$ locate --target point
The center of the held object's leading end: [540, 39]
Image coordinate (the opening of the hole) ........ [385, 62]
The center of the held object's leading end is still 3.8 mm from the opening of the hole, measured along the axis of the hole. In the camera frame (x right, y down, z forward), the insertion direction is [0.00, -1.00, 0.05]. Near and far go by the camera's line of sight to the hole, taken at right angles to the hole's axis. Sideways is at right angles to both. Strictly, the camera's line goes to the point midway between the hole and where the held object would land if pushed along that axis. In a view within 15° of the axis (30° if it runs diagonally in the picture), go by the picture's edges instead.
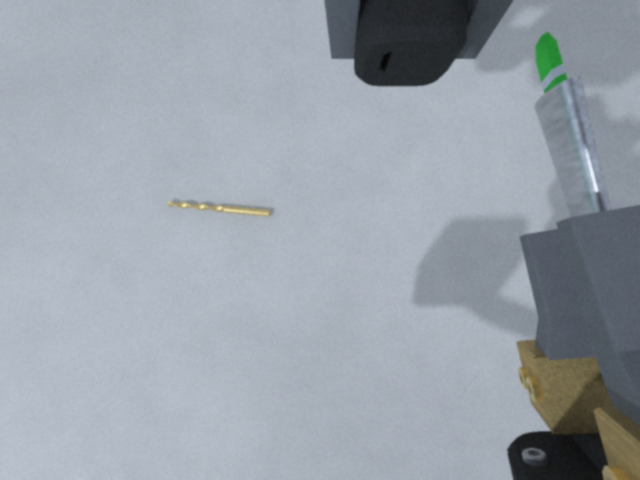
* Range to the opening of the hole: 9.0 cm
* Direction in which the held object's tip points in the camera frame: [-0.23, -0.97, 0.05]
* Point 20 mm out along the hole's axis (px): [385, 144]
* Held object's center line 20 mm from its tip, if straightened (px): [543, 140]
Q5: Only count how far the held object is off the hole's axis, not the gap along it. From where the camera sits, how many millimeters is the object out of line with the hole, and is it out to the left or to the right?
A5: 31.6 mm, to the right
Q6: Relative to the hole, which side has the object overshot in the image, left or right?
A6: Right
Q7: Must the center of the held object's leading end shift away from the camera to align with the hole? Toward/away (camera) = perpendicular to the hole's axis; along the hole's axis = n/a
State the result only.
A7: Yes
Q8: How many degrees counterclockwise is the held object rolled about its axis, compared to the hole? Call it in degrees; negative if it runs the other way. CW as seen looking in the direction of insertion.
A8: 18
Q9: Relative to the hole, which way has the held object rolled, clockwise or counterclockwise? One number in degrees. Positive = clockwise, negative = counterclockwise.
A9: -18
